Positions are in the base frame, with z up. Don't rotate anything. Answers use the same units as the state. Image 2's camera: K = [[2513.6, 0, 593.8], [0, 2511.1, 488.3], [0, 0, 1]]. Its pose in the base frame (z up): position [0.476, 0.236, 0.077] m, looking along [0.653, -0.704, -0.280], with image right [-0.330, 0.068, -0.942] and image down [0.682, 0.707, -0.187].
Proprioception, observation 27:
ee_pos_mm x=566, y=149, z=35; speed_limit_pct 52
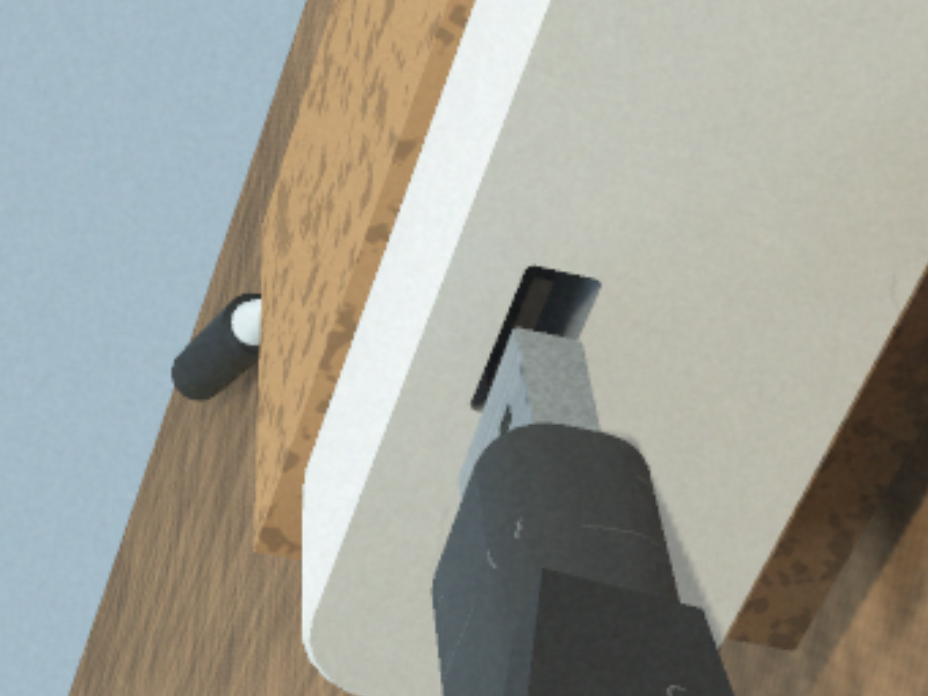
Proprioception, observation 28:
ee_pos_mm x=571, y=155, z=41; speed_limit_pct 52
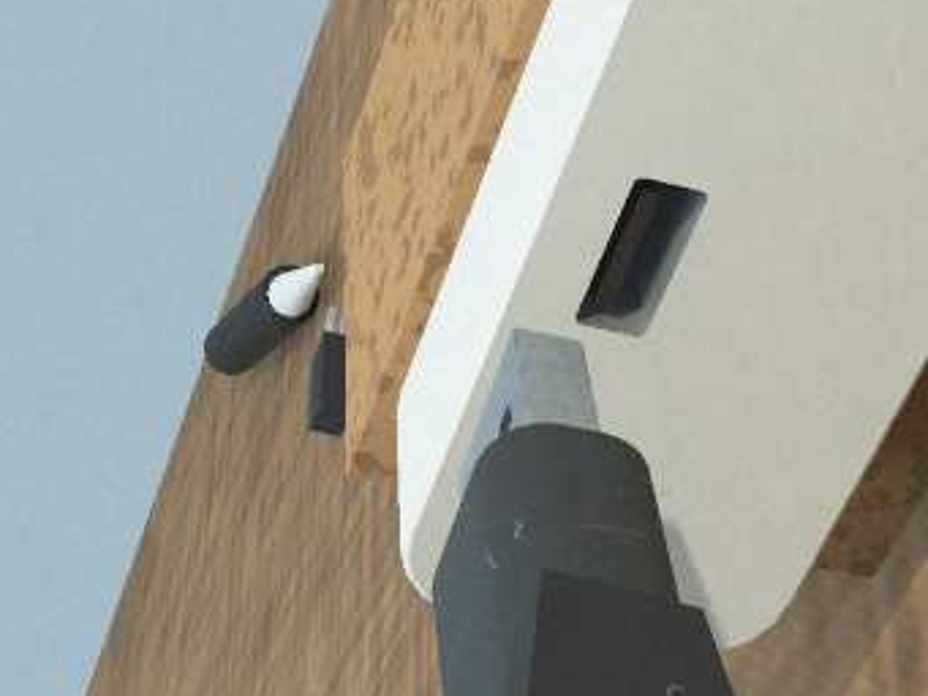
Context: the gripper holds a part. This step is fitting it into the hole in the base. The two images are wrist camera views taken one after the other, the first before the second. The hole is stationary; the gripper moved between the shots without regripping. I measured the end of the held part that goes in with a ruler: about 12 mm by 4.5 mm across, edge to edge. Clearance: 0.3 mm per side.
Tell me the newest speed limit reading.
52%

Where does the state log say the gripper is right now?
x=571, y=155, z=41

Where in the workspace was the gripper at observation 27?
x=566, y=149, z=35
